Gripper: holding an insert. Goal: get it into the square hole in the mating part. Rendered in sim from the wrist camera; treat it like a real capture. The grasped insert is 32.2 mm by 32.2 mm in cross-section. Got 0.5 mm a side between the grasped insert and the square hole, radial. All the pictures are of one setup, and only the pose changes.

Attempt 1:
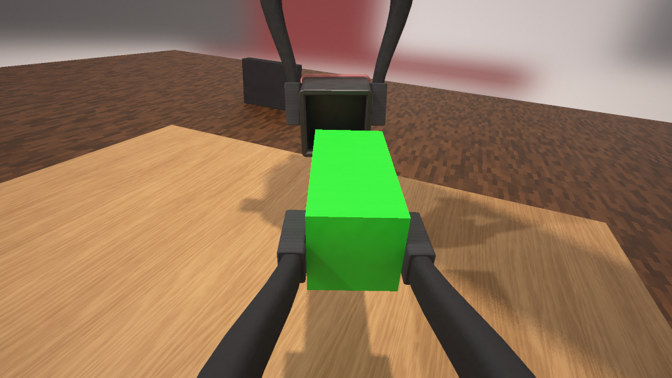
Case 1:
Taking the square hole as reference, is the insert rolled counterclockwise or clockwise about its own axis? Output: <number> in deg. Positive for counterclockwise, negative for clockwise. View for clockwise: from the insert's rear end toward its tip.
-1
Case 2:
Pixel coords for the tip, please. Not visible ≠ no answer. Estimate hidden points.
(347, 160)
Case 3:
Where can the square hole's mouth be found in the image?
(335, 125)
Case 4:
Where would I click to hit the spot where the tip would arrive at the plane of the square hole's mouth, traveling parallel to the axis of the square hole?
(345, 138)
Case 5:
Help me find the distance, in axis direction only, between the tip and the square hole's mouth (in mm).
28 mm

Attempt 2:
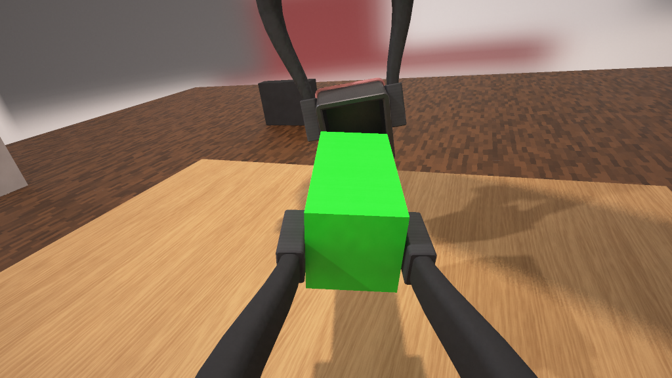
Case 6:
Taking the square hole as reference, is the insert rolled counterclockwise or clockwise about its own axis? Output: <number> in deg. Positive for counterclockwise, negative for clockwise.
-12
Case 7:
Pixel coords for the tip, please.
(352, 162)
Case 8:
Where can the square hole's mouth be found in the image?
(356, 133)
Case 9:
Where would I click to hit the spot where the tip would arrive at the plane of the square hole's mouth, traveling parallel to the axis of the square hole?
(350, 144)
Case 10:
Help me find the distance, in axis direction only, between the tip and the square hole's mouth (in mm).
24 mm

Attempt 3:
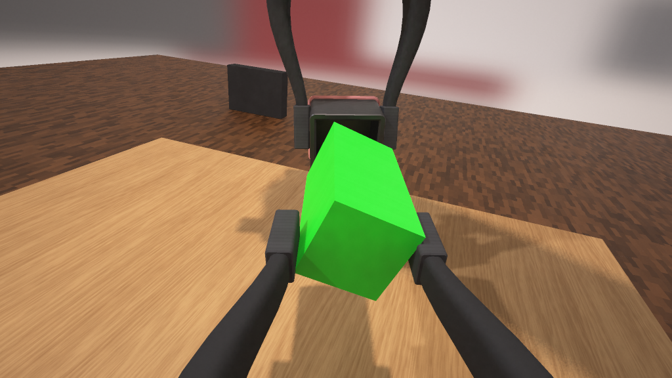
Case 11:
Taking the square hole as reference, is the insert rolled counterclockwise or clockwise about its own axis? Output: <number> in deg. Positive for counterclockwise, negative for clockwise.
-24
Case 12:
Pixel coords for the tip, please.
(348, 162)
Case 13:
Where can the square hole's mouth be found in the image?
(346, 150)
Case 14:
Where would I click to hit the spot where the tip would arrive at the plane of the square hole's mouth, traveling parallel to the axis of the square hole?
(346, 150)
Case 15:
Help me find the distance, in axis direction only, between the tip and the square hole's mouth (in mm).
15 mm

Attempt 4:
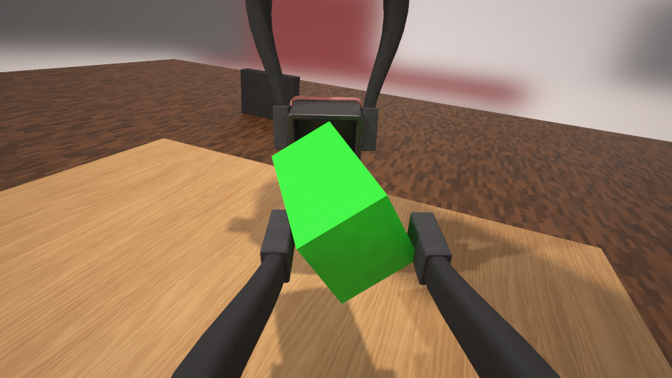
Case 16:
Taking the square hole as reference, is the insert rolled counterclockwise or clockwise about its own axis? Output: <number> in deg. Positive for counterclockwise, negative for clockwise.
29
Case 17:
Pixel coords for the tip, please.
(316, 164)
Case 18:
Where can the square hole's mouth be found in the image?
(324, 150)
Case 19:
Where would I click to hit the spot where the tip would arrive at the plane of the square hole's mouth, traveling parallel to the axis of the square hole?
(317, 150)
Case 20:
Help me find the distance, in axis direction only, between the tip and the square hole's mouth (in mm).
17 mm

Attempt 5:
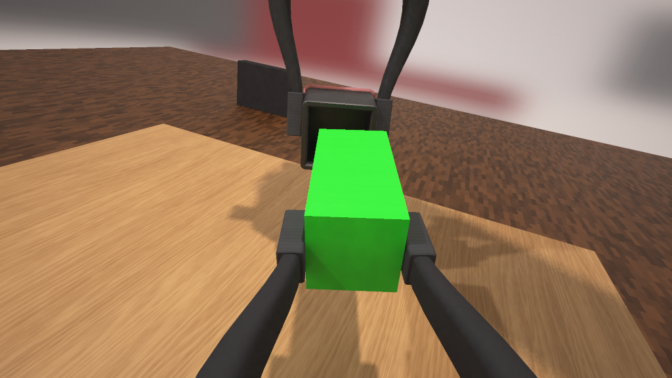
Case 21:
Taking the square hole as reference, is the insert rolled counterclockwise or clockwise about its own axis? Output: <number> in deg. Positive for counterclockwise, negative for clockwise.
3
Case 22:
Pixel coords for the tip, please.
(351, 159)
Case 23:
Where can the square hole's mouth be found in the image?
(337, 139)
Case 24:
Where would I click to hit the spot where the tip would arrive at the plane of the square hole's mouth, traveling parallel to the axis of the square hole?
(349, 145)
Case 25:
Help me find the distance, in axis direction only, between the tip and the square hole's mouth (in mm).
19 mm
